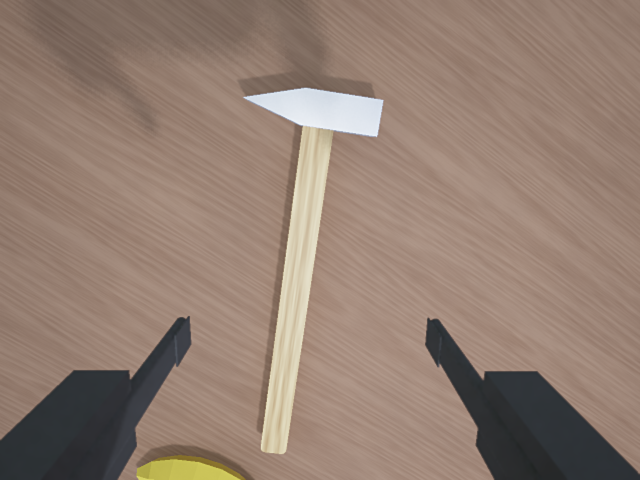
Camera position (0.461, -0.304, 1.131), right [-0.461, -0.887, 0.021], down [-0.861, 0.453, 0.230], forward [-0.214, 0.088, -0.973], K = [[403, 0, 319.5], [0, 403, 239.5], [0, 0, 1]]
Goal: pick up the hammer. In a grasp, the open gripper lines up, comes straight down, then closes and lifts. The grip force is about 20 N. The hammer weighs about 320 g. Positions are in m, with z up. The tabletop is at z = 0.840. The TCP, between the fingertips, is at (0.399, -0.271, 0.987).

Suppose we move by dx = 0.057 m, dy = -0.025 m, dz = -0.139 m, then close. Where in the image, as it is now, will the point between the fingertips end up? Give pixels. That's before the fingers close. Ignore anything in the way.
(303, 157)

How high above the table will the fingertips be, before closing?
0.008 m

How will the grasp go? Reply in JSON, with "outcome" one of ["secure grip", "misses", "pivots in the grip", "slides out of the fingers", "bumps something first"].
{"outcome": "secure grip"}

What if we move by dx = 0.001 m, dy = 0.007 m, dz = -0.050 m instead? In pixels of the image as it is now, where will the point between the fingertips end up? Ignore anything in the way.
(296, 290)

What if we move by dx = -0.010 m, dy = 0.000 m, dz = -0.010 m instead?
(319, 339)

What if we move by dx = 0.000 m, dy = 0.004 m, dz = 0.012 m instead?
(299, 350)

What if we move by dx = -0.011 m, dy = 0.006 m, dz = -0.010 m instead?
(309, 346)

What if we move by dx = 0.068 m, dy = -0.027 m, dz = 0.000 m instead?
(285, 135)

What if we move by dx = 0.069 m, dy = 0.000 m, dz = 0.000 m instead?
(217, 170)

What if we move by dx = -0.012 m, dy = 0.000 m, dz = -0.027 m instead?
(321, 325)

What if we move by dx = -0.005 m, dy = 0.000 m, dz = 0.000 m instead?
(314, 340)
